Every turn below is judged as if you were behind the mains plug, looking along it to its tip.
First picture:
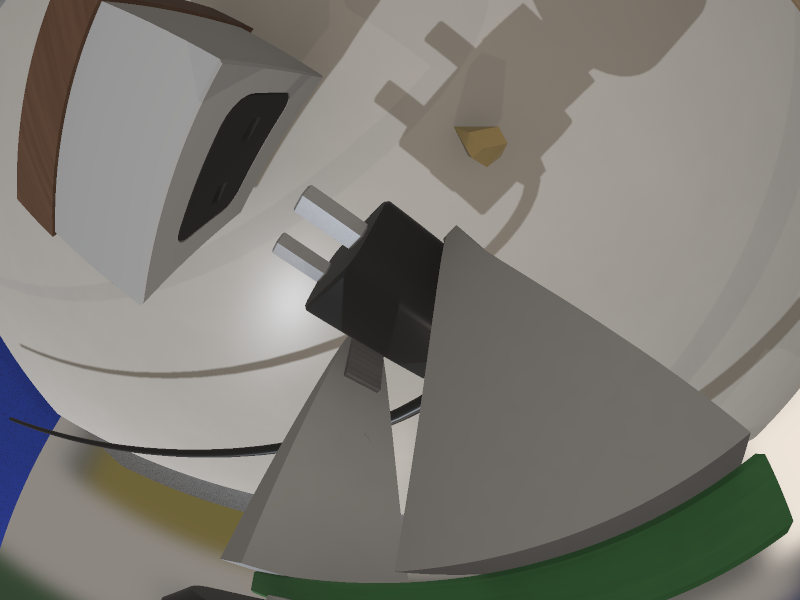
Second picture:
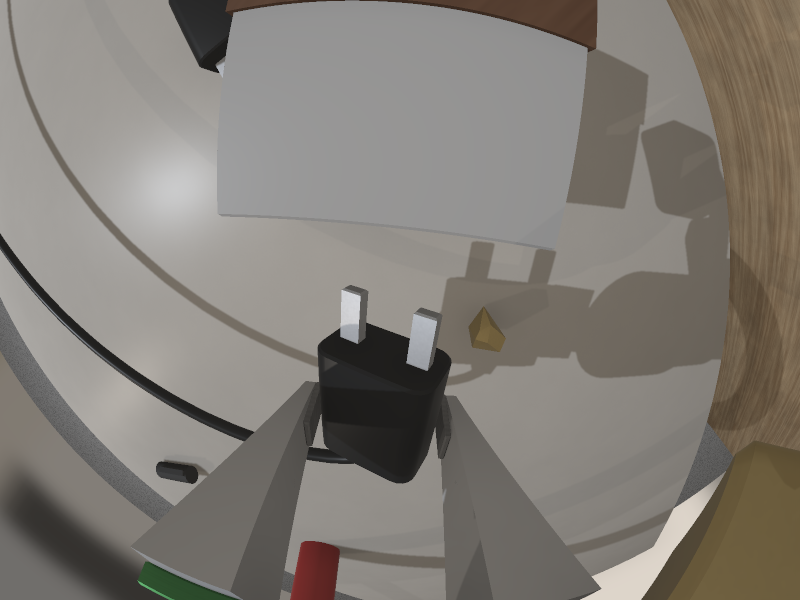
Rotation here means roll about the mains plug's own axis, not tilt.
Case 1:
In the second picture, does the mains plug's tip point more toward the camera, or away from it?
toward

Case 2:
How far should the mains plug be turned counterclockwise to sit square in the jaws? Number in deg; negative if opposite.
-25.7
